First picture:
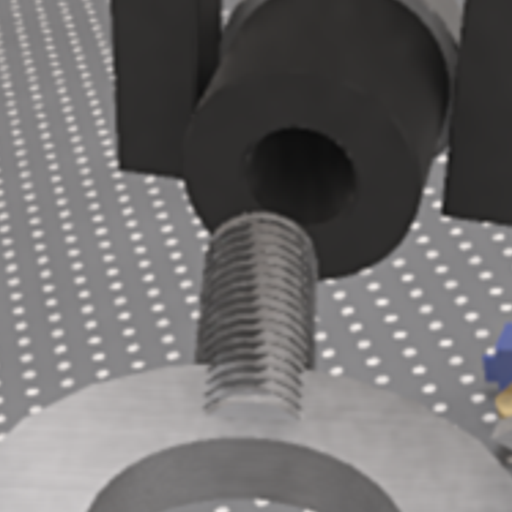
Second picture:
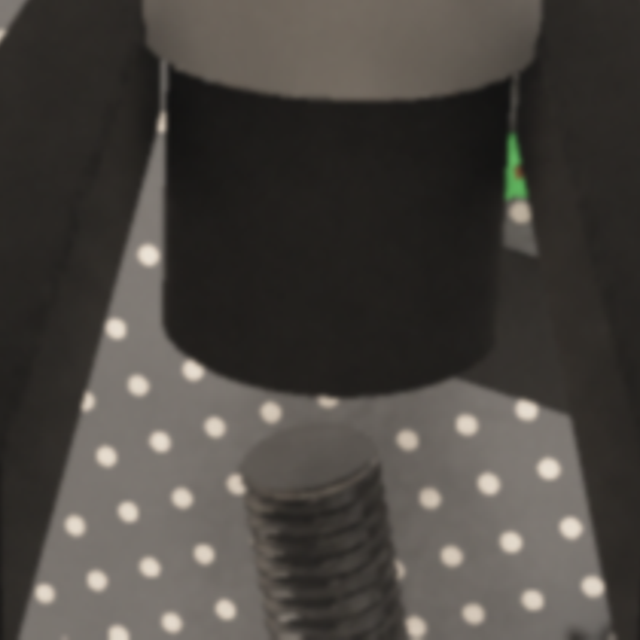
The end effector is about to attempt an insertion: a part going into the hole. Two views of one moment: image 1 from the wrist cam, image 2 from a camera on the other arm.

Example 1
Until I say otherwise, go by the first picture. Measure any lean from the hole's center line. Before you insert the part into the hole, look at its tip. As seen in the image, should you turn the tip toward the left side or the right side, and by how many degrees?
The right side, 10.3 degrees

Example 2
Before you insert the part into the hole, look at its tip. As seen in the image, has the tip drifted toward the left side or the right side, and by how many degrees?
The left side, 10.3 degrees

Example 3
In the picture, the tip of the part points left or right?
left

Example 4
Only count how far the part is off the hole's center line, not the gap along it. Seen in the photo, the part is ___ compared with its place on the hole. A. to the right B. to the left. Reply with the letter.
B

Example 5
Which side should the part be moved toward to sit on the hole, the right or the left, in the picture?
right

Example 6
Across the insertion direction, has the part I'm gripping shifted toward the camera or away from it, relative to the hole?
It has shifted away from the camera.

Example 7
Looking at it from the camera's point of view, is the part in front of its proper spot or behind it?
behind

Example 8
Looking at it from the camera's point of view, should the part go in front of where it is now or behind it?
front
